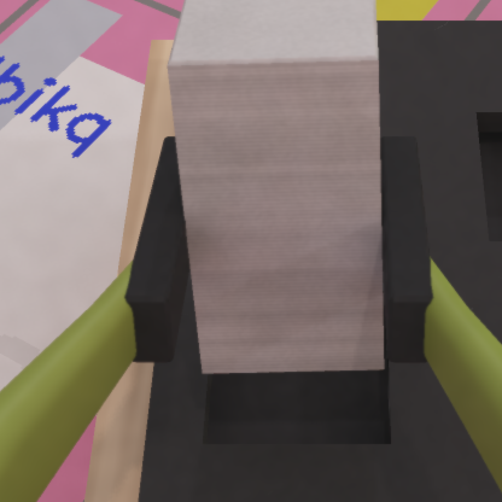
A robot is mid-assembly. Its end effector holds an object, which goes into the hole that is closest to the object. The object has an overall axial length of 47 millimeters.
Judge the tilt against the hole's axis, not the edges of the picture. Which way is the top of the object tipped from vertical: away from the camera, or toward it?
away
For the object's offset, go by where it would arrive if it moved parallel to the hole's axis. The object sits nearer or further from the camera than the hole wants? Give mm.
Nearer, 2.1 mm.
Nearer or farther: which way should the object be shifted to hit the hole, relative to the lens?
Farther
